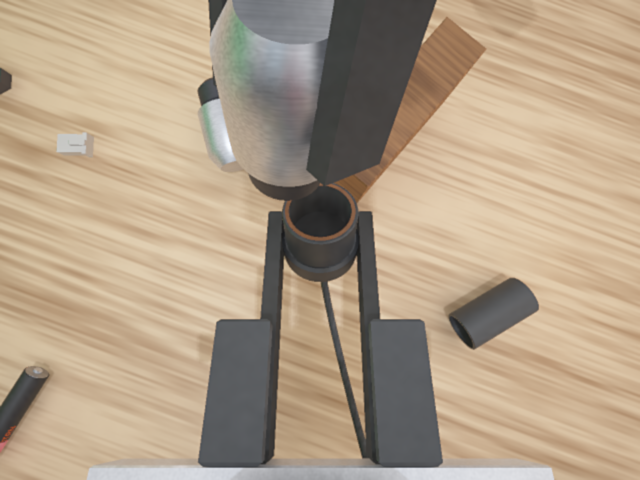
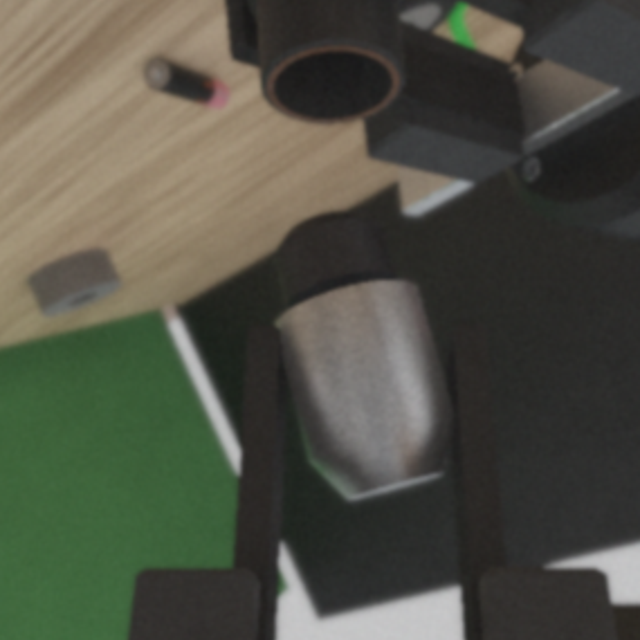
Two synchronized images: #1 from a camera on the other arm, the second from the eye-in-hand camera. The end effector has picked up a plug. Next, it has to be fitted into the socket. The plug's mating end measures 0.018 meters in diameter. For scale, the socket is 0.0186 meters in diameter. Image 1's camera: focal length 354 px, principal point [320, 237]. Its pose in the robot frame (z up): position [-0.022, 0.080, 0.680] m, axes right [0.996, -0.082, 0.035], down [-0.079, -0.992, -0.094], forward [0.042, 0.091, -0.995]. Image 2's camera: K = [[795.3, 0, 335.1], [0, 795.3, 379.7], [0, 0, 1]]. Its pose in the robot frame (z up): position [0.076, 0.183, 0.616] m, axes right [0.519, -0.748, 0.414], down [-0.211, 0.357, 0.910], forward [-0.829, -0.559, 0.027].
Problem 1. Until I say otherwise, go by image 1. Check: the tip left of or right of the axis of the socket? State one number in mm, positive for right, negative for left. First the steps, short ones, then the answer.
Tip at [286, 172], socket at [320, 210]
Gap along the axis ≈ 19.9 mm
Pushed straight in, it lands at [292, 218]
Its miss has a component of 28.7 px left
Scale that way ≈ 3.44 px/mm
Offset = 28.7 / 3.44 = 8.3 mm
Final answer: -8.3

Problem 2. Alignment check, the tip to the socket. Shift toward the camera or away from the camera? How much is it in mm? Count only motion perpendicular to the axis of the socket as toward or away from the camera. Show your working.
Image 1: tip at [286, 172], socket at [320, 210]
Image 2: tip at [323, 228], socket at [333, 87]
Let g be the gap along the axis, d the offset away from image 1's camera, and s the offset to the right in image 1
s ≈ -8.3 mm
In image 1 it looks 9.2 mm out along the axis: 0.57 g + 0.82 d + 0.06 s = 9.2
In image 2 it looks 21.1 mm out along the axis: 0.84 g - 0.3 d - 0.45 s = 21.1
Solving: g = 19.9 mm, d = -2.0 mm
Final answer: away, 2.0 mm

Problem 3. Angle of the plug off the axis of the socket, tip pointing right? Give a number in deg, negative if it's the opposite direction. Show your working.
Tip at [286, 172]
30 mm back along its center line: [288, 75]
If it were straight, that would be at [270, 53]
The difference has a component of 17.6 px right
At about 6.07 px/mm, that's 17.6 / 6.07 = 2.9 mm
Its tail end leans asin(2.9 / 30) = 6° that way, so its tip points left
Final answer: -6

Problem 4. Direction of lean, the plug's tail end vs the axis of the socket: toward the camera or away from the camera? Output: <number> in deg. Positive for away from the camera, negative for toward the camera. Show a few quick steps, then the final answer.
If it were straight, the plug would be seen about 41° from end-on
It's seen about 31° from end-on
Its tail end leans 41 - 31 = 10° toward the camera, so its tip points away from the camera
Final answer: -10
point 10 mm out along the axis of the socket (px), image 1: [320, 188]
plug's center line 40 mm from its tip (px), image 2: [391, 471]
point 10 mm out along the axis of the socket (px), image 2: [336, 145]
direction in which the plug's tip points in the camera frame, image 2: [-0.26, -0.95, 0.20]
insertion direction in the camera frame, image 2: [-0.06, -0.98, 0.21]
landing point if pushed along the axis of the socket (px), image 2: [317, 116]
